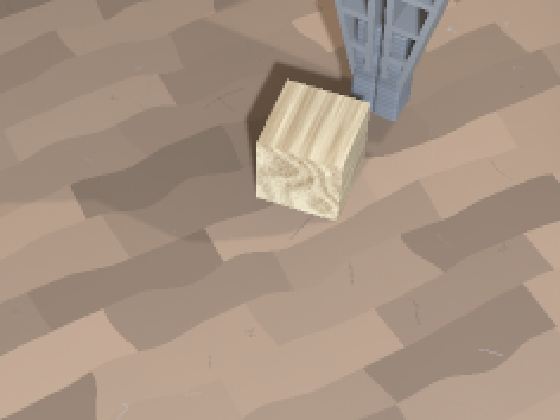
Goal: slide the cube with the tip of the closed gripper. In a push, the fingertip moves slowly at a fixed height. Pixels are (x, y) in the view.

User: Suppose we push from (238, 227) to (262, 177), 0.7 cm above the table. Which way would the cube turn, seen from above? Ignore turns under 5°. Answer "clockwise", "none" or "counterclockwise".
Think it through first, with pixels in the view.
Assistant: In the view, it goes mostly up.
The center of mass is at (312, 150). Projected to the push's height, it's at (311, 164).
The push's line passes left of the center of mass.
Pushing up, left of the center of mass, turns it clockwise.
Answer: clockwise
